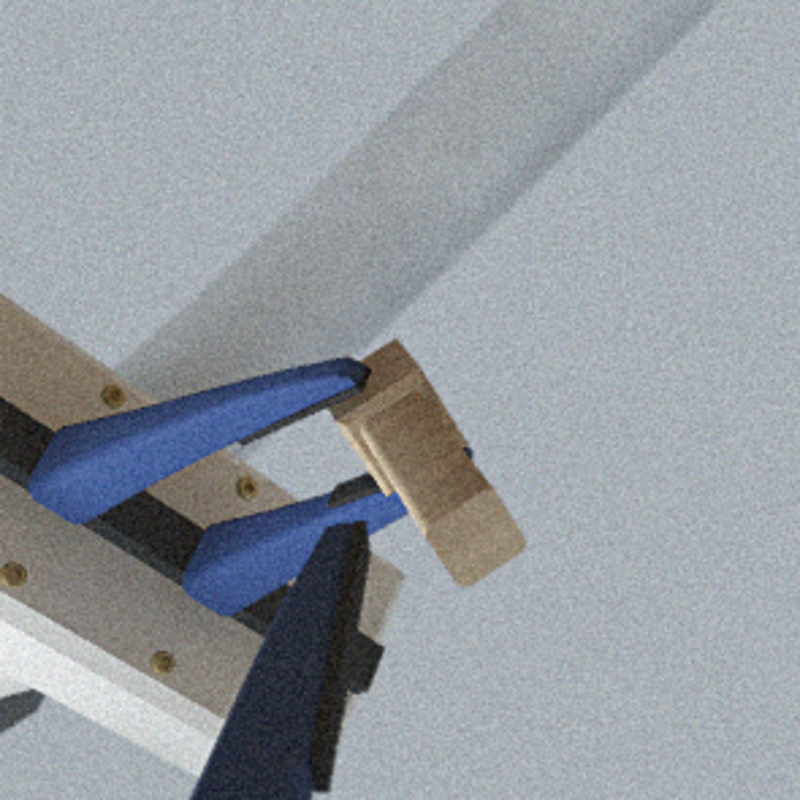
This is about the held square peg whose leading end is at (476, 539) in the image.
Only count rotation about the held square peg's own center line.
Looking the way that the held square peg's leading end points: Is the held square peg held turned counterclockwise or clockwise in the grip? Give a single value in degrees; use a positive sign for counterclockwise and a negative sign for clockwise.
18.1

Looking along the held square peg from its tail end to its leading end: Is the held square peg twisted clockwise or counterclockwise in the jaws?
Counterclockwise
